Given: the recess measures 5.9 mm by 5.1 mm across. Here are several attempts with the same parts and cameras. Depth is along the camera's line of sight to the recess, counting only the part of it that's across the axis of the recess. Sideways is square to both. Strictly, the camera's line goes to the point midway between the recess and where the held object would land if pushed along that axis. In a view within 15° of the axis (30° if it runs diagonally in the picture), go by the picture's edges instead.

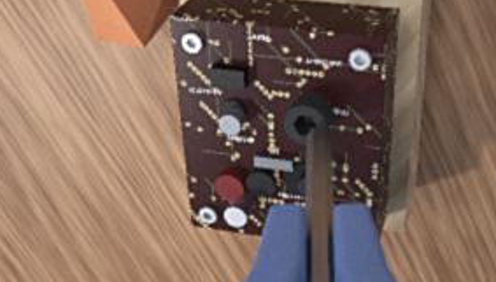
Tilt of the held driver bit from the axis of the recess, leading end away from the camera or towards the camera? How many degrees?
Away, 6°

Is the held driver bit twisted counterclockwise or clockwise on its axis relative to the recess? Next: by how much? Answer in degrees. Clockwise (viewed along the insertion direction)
0°

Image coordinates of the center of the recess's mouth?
(305, 125)

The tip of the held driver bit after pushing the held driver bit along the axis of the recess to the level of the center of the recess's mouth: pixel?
(320, 132)

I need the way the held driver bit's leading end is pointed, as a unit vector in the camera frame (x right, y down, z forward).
[0.00, -0.52, 0.86]

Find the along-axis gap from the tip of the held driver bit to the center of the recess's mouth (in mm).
1 mm

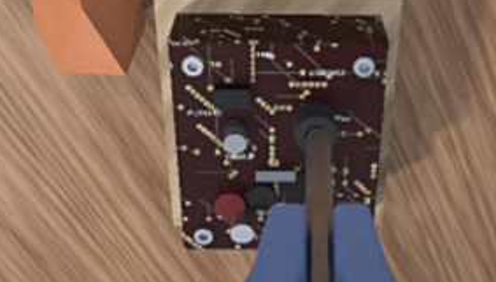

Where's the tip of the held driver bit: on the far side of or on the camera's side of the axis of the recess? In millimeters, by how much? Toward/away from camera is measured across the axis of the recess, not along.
Camera's side, 4 mm

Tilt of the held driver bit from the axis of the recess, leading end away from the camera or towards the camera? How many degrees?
Away, 1°

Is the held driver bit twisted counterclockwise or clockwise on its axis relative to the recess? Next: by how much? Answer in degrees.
Counterclockwise, 1°

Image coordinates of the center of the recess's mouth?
(316, 135)

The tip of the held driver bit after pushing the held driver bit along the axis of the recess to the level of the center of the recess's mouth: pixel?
(317, 122)

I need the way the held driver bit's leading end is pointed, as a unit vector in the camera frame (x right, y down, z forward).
[0.00, -0.52, 0.86]

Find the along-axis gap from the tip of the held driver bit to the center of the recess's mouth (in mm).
6 mm

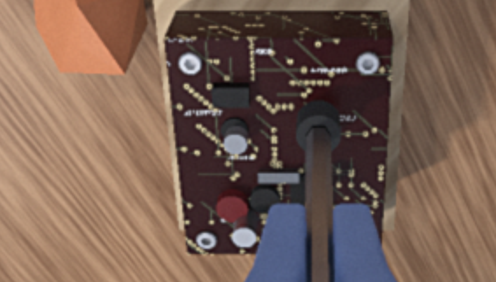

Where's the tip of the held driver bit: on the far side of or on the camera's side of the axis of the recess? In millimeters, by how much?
0 mm

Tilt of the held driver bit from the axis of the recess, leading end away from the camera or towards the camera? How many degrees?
0°

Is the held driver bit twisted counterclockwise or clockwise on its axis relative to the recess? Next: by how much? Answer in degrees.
0°

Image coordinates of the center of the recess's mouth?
(318, 135)

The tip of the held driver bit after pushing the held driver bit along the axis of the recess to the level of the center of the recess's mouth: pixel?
(318, 135)

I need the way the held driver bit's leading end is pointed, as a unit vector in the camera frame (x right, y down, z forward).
[0.00, -0.52, 0.86]

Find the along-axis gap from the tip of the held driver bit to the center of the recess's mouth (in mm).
0 mm

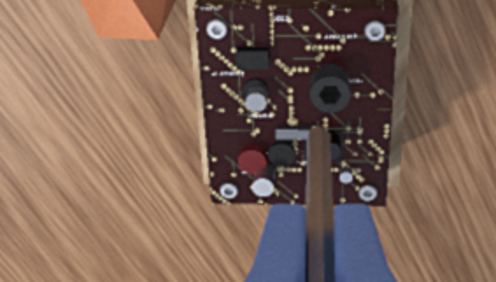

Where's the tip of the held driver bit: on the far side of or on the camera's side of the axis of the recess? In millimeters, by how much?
Camera's side, 2 mm

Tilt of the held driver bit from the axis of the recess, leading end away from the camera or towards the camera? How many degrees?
Away, 1°

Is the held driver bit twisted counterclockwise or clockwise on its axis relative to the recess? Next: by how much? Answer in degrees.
Counterclockwise, 17°

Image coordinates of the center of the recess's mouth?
(330, 95)

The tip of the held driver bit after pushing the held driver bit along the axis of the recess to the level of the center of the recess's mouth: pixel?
(320, 88)

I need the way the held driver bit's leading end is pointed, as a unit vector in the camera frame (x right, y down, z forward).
[0.00, -0.52, 0.86]

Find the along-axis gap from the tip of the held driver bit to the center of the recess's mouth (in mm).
23 mm

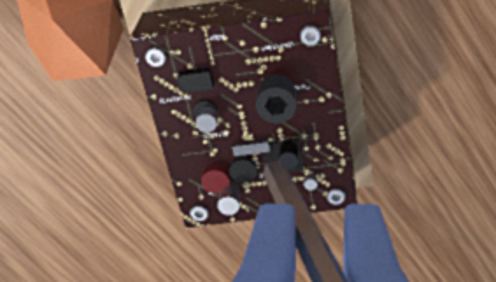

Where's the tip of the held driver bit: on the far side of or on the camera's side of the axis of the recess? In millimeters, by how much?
Far side, 4 mm

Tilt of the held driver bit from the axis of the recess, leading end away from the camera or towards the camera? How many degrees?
Away, 15°

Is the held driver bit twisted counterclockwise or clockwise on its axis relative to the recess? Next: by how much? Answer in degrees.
Counterclockwise, 3°

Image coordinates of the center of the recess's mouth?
(275, 105)

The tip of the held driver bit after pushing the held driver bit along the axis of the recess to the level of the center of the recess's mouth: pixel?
(278, 120)

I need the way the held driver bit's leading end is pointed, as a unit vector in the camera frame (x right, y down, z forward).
[-0.21, -0.30, 0.93]

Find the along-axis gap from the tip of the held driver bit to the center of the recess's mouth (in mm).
24 mm

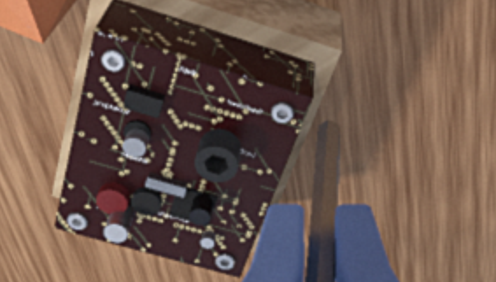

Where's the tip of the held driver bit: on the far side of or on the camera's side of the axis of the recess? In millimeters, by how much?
Camera's side, 13 mm

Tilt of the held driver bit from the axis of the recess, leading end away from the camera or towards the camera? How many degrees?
Away, 1°

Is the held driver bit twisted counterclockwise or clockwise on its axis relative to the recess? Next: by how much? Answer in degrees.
Clockwise, 3°

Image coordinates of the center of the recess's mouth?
(216, 164)

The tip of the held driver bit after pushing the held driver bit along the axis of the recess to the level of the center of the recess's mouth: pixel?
(329, 128)

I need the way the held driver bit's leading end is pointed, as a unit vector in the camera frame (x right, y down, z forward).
[0.05, -0.56, 0.83]

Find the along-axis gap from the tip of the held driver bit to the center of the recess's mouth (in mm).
0 mm

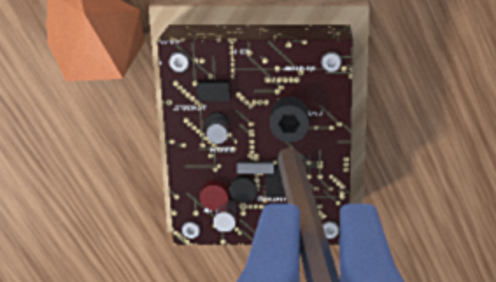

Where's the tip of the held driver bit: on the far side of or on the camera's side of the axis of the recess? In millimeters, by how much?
Camera's side, 1 mm

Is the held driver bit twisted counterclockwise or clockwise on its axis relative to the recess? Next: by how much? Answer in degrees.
Counterclockwise, 17°

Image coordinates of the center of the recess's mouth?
(289, 124)

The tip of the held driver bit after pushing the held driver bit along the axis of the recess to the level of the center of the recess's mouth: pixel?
(292, 119)

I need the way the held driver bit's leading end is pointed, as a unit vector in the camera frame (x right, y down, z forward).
[-0.14, -0.39, 0.91]

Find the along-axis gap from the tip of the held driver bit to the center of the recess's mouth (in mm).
25 mm
